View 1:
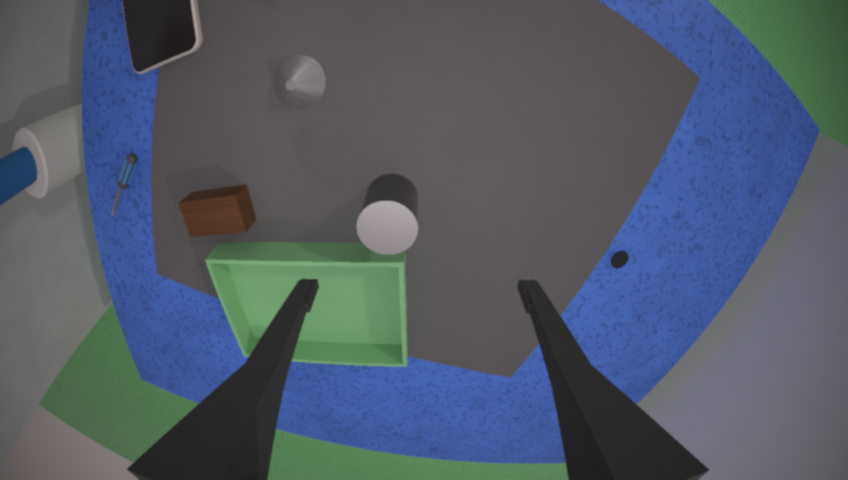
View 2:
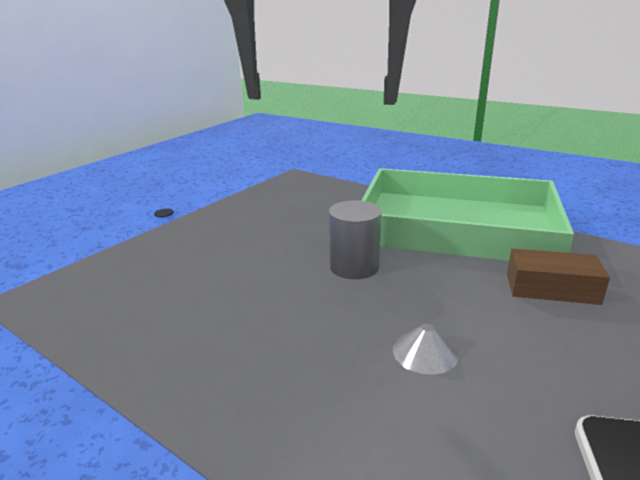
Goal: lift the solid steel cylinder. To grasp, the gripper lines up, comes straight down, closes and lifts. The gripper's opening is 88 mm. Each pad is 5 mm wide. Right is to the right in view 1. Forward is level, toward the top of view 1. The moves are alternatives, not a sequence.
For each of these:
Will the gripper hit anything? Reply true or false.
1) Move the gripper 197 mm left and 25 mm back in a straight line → false
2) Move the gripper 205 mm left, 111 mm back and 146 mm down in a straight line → true
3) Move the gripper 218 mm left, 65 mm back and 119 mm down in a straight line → true
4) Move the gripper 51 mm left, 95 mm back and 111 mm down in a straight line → false
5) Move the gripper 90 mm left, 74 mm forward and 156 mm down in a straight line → true
